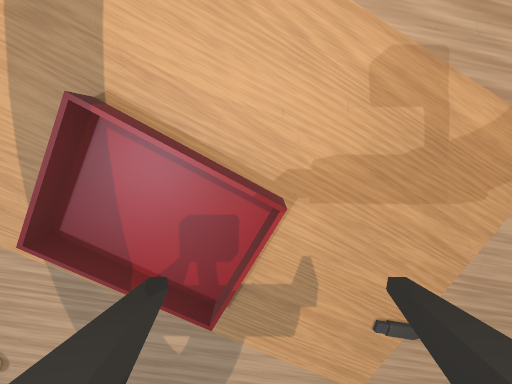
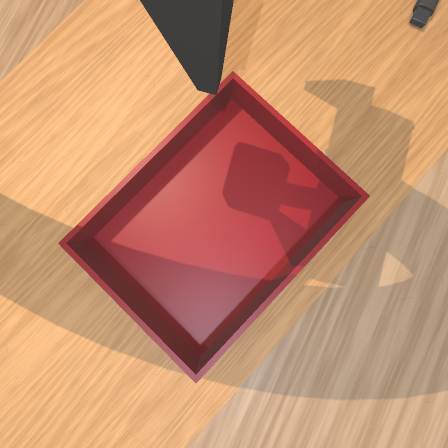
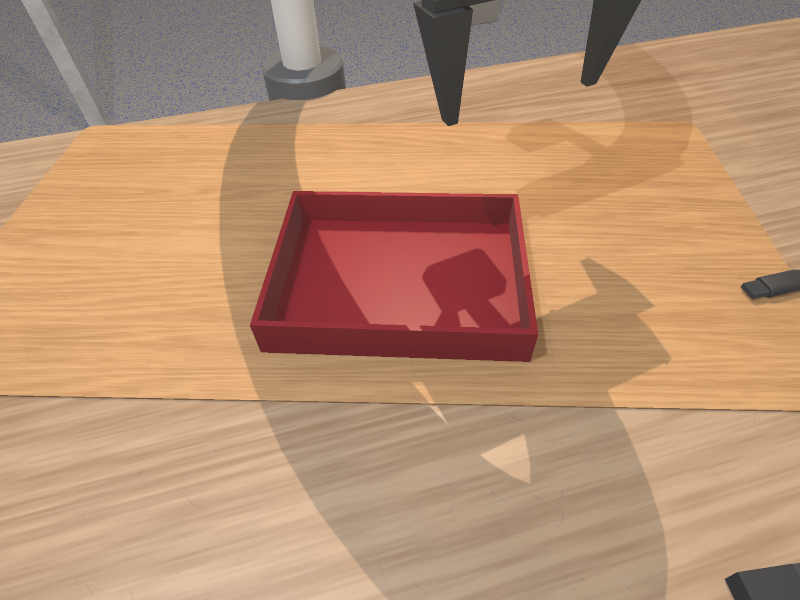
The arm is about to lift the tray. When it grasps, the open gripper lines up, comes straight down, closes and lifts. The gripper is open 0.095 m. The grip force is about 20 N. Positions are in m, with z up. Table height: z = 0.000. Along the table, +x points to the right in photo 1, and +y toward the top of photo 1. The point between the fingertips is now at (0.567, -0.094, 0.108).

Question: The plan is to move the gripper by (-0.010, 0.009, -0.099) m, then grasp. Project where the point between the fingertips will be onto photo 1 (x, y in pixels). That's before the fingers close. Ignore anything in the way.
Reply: (254, 197)

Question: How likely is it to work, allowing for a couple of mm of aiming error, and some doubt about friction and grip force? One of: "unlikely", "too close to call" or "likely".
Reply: likely
